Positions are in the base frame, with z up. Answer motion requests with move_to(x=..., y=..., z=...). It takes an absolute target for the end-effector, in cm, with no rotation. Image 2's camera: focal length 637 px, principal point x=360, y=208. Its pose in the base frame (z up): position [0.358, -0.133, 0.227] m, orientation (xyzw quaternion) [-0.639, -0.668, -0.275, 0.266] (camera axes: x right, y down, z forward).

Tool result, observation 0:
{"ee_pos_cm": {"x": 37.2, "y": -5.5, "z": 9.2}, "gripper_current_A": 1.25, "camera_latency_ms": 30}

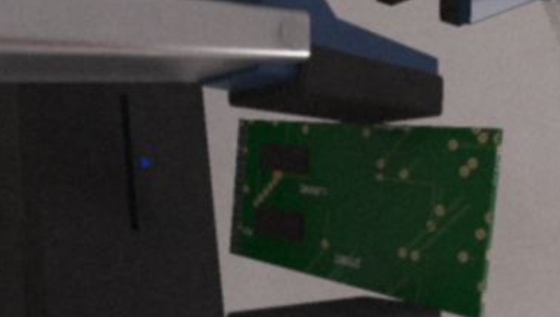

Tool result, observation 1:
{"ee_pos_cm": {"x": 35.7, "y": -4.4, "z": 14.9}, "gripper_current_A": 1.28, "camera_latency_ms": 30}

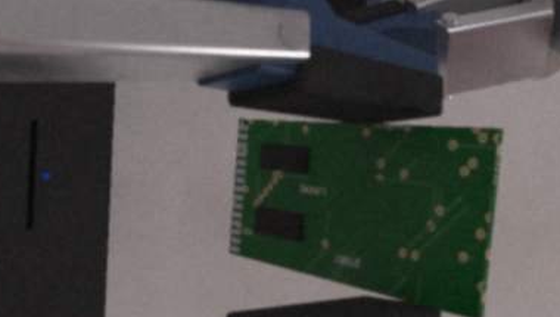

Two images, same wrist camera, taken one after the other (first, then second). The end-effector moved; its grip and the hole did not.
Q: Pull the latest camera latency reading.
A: 30 ms
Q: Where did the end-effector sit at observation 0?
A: {"x": 37.2, "y": -5.5, "z": 9.2}
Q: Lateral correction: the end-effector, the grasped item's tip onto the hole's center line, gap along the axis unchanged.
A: move_to(x=35.5, y=-6.6, z=14.9)
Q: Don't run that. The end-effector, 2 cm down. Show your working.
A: Now at {"x": 35.7, "y": -4.4, "z": 14.9}
Move by {"x": 0.0, "y": 0.0, "z": -2.0}
x: 35.7 + 0.0 = 35.7
y: -4.4 + 0.0 = -4.4
z: 14.9 - 2.0 = 12.9
So: move_to(x=35.7, y=-4.4, z=12.9)
